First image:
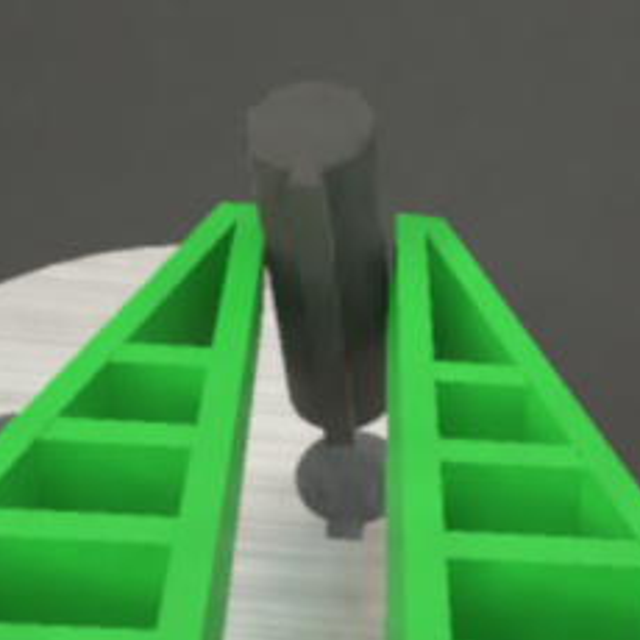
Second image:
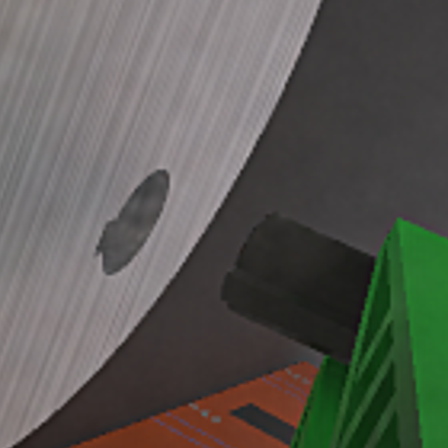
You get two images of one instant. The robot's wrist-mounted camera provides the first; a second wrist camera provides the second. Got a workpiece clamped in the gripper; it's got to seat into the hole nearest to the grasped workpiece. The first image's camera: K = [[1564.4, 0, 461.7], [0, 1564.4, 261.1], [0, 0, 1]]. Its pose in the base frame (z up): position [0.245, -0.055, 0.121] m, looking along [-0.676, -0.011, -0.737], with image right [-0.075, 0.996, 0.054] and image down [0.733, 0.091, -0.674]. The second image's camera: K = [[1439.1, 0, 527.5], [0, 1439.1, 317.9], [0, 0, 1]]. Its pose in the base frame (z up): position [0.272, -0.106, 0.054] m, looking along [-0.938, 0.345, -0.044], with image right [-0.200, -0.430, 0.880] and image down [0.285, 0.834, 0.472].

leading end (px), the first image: (343, 389)
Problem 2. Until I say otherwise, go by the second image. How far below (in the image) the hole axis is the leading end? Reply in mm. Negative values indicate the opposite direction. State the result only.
-1.5
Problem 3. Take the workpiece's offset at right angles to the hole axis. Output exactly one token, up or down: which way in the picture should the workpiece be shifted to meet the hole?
down
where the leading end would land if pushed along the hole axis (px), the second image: (151, 207)
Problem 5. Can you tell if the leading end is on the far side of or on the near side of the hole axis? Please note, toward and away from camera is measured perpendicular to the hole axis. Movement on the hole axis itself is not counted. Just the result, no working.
far side
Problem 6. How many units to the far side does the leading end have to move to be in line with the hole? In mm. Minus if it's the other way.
-1.2
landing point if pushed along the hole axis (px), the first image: (343, 457)
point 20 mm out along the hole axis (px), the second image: (373, 350)
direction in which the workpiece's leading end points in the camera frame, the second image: [-0.91, -0.41, 0.07]
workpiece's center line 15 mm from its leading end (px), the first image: (326, 251)
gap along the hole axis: 8.6 mm
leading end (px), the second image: (250, 261)
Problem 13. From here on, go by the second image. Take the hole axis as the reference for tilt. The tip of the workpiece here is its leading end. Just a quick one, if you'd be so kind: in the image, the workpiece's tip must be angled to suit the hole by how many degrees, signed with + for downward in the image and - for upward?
-4°
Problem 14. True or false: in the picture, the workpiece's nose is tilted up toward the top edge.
False
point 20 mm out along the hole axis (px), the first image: (352, 308)
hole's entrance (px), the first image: (352, 476)
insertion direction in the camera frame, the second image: [-0.88, -0.47, 0.04]
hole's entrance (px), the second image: (136, 222)
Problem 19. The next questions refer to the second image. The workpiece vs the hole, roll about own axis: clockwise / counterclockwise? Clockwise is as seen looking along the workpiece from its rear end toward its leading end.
counterclockwise
